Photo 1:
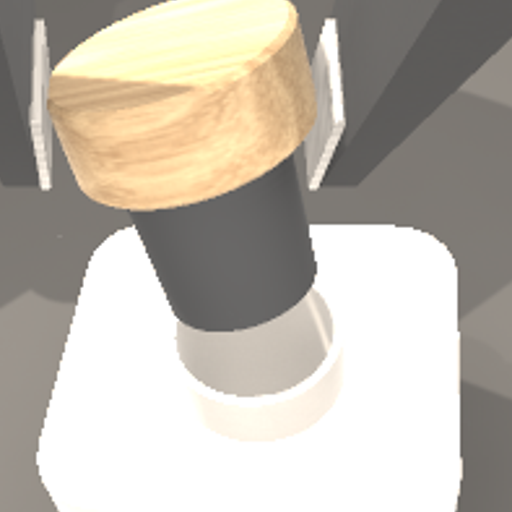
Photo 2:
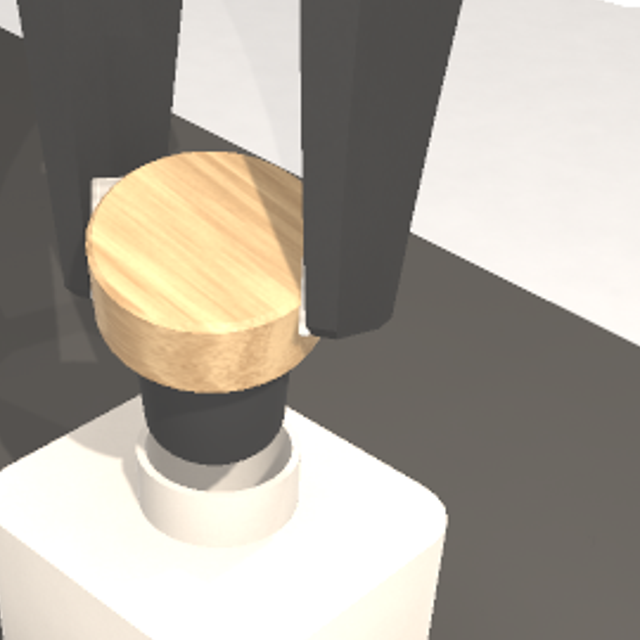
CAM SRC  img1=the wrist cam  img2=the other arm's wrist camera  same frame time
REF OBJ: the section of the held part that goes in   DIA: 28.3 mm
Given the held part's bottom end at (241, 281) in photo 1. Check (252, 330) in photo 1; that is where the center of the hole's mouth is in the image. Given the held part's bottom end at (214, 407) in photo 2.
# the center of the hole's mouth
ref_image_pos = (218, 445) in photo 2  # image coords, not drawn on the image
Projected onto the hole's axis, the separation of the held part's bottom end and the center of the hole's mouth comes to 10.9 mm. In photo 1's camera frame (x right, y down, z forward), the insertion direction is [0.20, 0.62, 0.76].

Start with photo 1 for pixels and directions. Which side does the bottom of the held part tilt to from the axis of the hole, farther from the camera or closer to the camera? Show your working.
Bottom at (241, 281)
30 mm back along its center line: (192, 133)
If it were straight, that would be at (222, 156)
The difference has a component of 33.5 px farther from the camera
At about 4.39 px/mm, that's 33.5 / 4.39 = 7.6 mm
Its tail end leans asin(7.6 / 30) = 15° that way, so its bottom points closer to the camera
=> Closer
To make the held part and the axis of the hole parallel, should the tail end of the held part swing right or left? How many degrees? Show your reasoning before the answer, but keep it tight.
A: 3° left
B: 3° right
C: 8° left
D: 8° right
Bottom at (241, 281)
30 mm back along its center line: (192, 133)
If it were straight, that would be at (222, 156)
The difference has a component of 26.1 px left
At about 6.51 px/mm, that's 26.1 / 6.51 = 4.0 mm
Its tail end leans asin(4.0 / 30) = 8° that way, so its bottom points right
=> D
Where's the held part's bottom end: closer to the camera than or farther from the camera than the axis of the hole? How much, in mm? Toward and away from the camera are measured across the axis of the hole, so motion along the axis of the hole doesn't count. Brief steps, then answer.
Photo 1: bottom at (241, 281), hole at (252, 330)
Photo 2: bottom at (214, 407), hole at (218, 445)
Let g be the gap along the axis, d the offset away from photo 1's camera, and s the offset to the right in photo 1
s ≈ -0.7 mm
In photo 1 it looks 8.6 mm out along the axis: 0.6 g + 0.8 d = 8.6
In photo 2 it looks 7.1 mm out along the axis: 0.79 g - 0.52 d + 0.32 s = 7.1
Solving: g = 10.9 mm, d = 2.5 mm
=> 2.5 mm farther
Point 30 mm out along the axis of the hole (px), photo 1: (235, 217)
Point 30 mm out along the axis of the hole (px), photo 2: (220, 312)
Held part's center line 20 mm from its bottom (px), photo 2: (212, 337)
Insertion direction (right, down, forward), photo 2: [-0.04, 0.73, 0.68]
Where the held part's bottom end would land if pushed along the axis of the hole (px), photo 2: (214, 453)
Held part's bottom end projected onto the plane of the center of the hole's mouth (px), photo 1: (247, 319)
